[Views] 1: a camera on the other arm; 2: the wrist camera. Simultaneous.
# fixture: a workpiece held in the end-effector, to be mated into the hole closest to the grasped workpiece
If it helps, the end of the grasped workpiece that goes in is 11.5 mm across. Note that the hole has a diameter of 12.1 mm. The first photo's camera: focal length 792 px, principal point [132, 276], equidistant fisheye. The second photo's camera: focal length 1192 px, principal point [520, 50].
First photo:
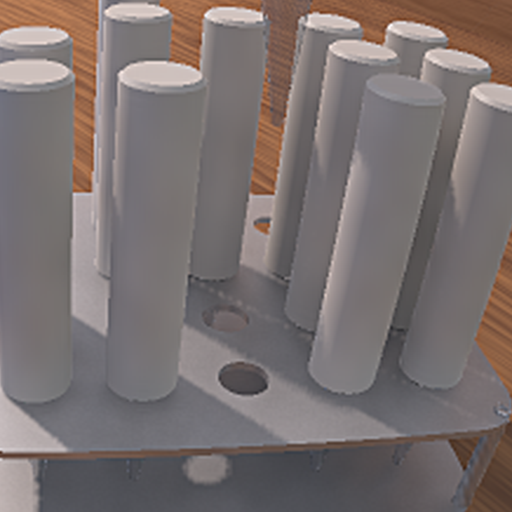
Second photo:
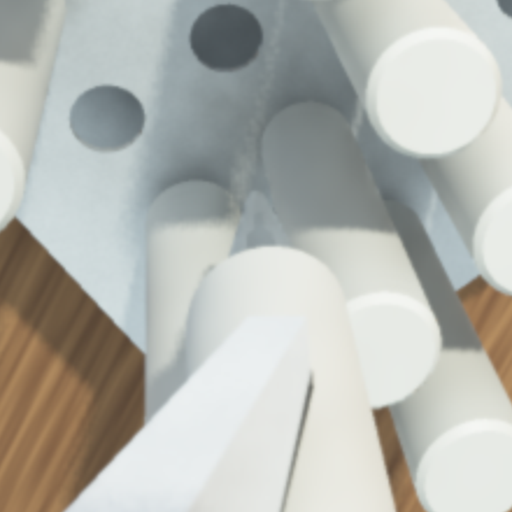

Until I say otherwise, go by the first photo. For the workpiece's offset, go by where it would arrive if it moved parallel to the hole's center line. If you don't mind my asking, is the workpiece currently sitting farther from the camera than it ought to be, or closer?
closer
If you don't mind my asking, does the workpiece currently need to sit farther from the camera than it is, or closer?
farther
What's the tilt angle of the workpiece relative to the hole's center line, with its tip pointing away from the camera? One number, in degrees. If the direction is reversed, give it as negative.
2
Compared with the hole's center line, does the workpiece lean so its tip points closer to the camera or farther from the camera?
Farther
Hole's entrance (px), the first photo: [225, 317]
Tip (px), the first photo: [276, 124]
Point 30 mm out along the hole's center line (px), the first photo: [239, 214]
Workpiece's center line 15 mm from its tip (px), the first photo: [281, 59]
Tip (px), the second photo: [255, 198]
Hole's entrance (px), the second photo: [226, 38]
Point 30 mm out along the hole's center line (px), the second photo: [239, 96]
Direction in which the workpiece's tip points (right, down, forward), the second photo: [-0.24, -0.26, 0.93]
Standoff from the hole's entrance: 54 mm
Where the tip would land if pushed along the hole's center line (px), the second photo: [229, 70]
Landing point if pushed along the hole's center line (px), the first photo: [246, 324]
